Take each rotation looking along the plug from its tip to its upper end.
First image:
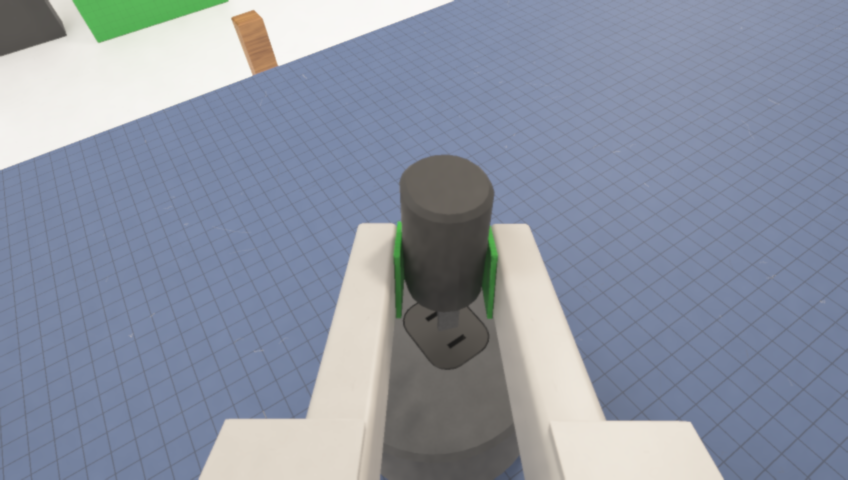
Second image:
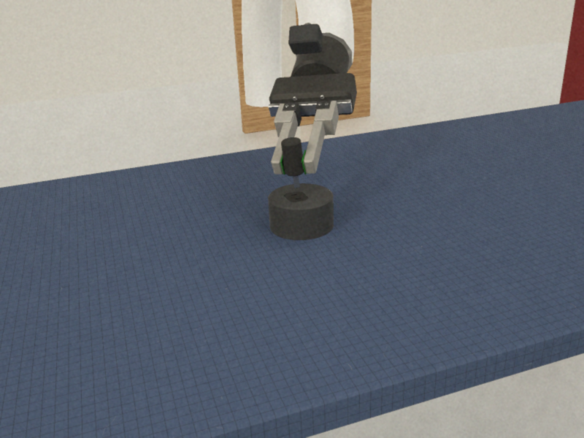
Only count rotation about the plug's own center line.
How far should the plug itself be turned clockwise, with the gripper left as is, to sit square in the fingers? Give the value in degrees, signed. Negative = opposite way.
-16.5
